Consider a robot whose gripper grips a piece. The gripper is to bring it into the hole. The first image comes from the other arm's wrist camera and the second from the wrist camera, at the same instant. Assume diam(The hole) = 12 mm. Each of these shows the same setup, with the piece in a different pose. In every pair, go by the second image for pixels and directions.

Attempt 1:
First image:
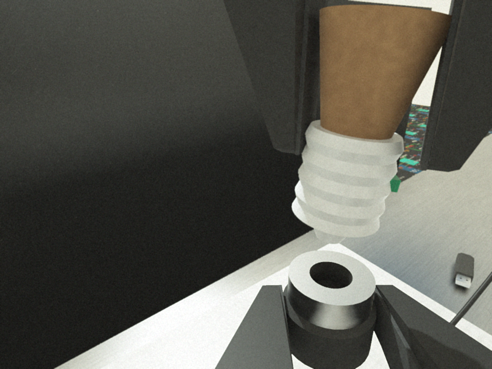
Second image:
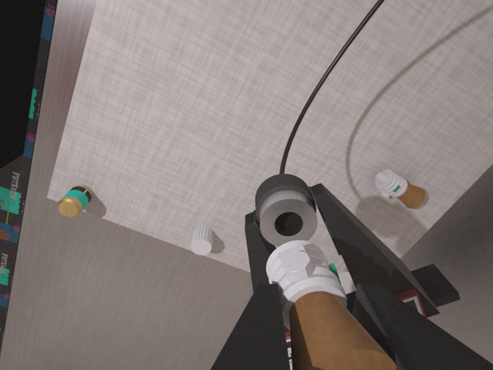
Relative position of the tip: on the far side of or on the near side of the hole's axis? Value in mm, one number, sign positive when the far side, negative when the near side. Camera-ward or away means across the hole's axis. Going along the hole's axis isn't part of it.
3.5
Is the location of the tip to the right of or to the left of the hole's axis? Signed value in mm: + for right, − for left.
-1.8
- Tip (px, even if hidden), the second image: (290,253)
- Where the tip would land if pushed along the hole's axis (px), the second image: (286,232)
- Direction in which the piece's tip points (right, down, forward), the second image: [-0.13, -0.40, 0.91]
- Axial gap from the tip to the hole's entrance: 14.4 mm

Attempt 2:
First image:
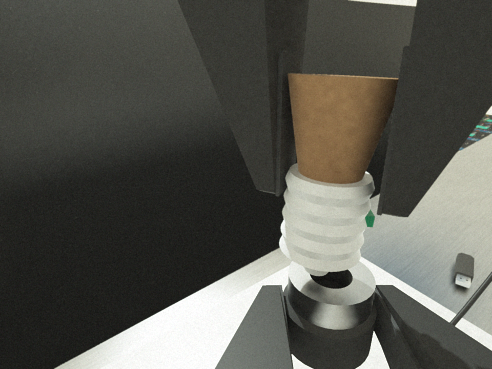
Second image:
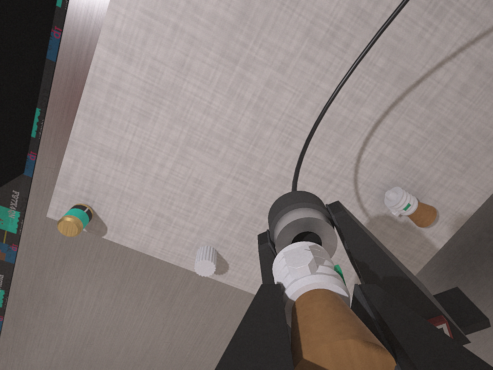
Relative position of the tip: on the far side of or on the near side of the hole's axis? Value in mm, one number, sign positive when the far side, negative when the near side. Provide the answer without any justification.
2.1
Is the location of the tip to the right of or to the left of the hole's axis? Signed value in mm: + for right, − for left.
-4.5
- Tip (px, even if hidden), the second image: (298,256)
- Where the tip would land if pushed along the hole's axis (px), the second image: (296,252)
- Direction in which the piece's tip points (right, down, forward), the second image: [-0.05, -0.33, 0.94]
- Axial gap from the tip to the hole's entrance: 3.1 mm

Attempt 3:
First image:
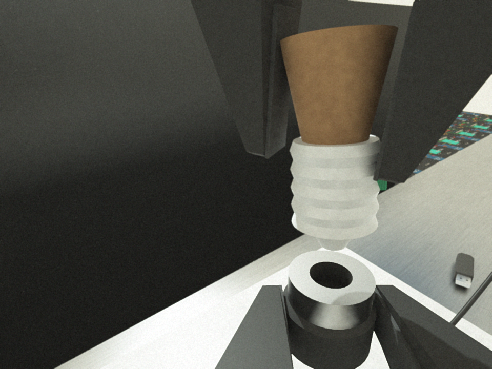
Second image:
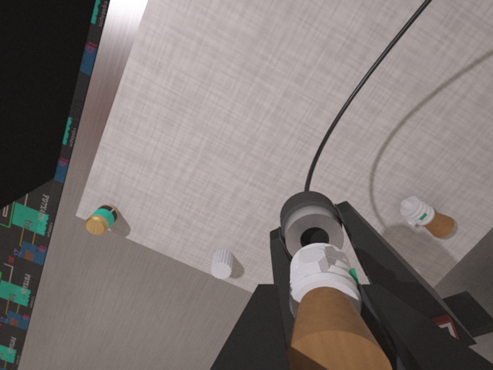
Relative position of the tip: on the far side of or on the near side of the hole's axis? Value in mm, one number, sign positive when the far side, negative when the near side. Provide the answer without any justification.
2.0
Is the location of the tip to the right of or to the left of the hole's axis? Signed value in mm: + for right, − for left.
-0.5
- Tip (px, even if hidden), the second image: (318,259)
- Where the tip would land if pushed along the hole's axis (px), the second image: (314,244)
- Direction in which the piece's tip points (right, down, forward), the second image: [0.15, -0.28, 0.95]
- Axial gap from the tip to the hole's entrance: 11.2 mm
